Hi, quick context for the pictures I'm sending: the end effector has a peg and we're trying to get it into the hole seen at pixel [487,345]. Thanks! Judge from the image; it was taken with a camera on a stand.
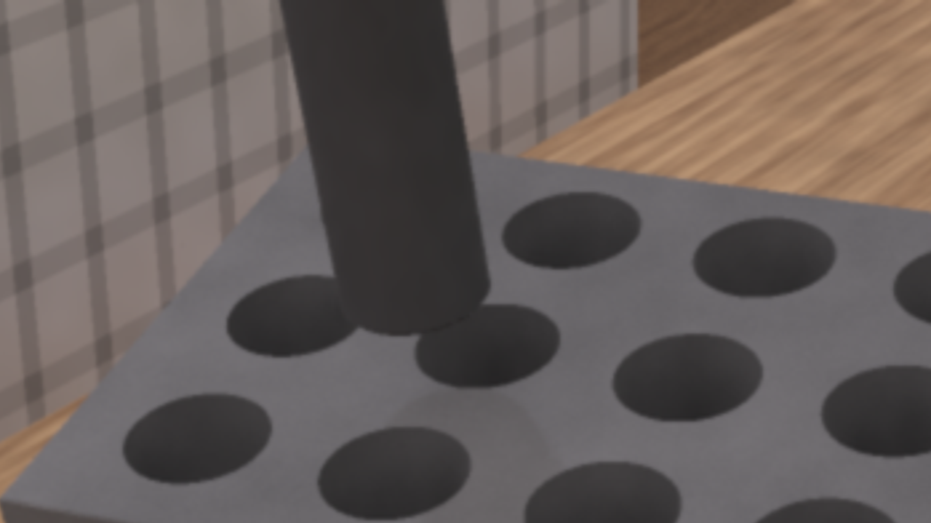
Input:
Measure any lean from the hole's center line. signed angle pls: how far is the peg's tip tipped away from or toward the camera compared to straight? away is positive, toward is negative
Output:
-4.6°

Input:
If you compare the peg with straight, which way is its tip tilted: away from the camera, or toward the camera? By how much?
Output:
Toward the camera, 4.6 degrees

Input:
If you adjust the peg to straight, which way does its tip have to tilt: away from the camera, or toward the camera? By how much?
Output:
Away from the camera, 4.6 degrees

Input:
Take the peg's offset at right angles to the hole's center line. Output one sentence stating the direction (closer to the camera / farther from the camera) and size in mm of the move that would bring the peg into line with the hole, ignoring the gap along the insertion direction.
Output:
Move it 11 mm farther from the camera.

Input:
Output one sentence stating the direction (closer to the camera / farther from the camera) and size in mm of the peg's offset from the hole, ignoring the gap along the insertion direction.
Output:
The peg is 11 mm closer to the camera.

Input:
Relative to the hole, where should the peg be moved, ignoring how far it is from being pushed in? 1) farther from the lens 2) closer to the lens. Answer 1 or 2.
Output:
1

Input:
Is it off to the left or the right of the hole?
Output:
left

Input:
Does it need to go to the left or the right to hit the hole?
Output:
right
